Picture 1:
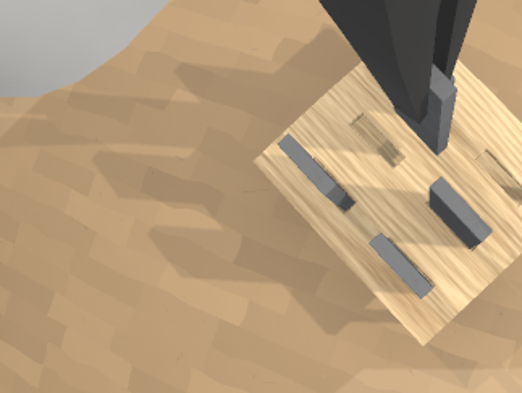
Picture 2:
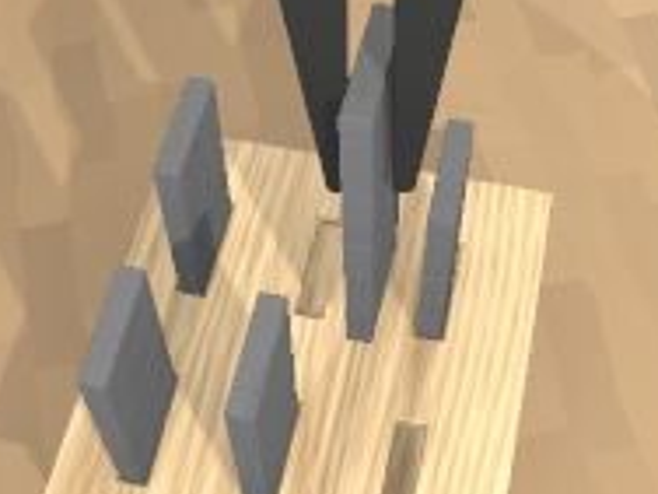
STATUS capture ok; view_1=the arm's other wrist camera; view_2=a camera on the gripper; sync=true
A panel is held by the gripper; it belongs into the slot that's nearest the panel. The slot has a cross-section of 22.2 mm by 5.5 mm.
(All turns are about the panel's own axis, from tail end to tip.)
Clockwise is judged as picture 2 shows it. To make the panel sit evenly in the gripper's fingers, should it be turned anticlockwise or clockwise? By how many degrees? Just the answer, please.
13° anticlockwise

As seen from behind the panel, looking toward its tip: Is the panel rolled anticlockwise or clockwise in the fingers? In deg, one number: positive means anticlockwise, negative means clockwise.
-13

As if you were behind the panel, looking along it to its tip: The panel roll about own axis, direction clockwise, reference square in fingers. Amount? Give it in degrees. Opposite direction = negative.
13
